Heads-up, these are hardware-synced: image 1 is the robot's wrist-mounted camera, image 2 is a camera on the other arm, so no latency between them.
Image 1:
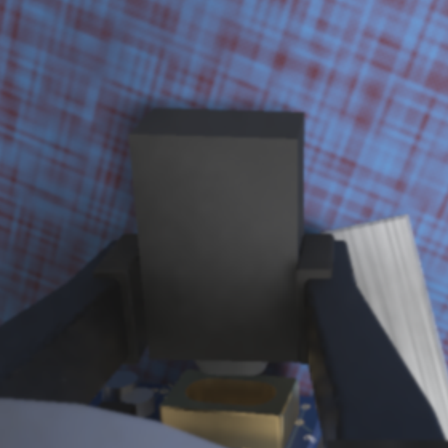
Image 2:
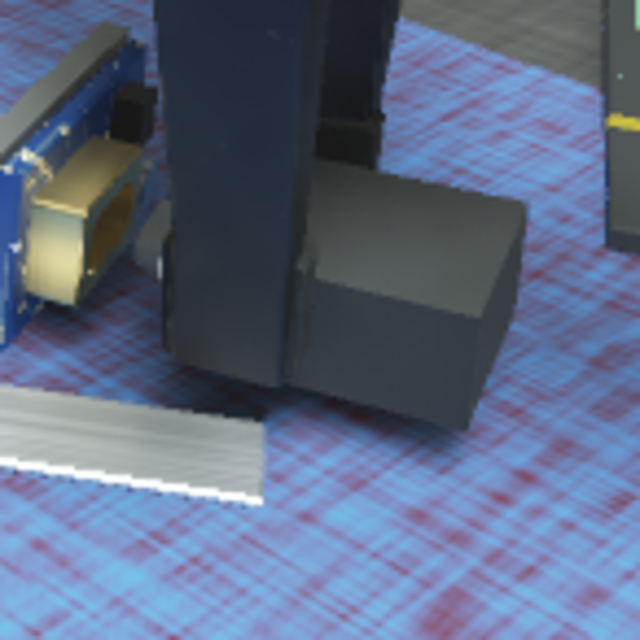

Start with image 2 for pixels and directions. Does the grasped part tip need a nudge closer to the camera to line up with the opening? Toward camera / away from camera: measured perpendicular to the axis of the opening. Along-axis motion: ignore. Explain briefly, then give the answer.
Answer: Image 2: tip at [150, 231], opening at [111, 225]
Image 1: tip at [232, 367], opening at [230, 391]
Let g be the gap along the axis, d the offset away from image 2's camera, and s the offset downward in image 2
s ≈ -0.6 mm
In image 2 it looks 5.9 mm out along the axis: 0.96 g + 0.26 d = 5.9
In image 1 it looks 0.6 mm across the axis (right is positive): -0.66 d + 0.75 s = 0.6
Solving: g = 6.6 mm, d = -1.6 mm
Answer: no
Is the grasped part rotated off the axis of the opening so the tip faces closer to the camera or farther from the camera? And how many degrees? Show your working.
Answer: If it were straight, the grasped part would be seen about 76° from end-on
It's seen about 73° from end-on
Its back end leans 76 - 73 = 3° closer to the camera, so its tip points farther from the camera
Answer: 3° farther
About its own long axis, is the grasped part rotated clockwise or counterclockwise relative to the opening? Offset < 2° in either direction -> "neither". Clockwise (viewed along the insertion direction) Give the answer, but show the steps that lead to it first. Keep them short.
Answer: Across its tip, its midline runs from [150, 247] to [150, 215]
Matched to the opening, that would run from [149, 249] to [151, 214]
So it's rolled about 9° counterclockwise
Answer: counterclockwise
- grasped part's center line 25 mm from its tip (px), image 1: [227, 255]
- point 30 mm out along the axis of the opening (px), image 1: [221, 258]
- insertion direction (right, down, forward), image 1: [0.00, 0.92, 0.38]
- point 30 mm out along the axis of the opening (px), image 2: [305, 276]
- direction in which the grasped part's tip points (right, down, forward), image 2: [-0.88, -0.20, 0.44]
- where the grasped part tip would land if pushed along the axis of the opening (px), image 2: [109, 221]
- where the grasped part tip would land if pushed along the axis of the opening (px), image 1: [234, 395]
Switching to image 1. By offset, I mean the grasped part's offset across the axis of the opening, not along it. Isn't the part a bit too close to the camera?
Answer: Yes
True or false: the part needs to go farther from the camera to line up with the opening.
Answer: True
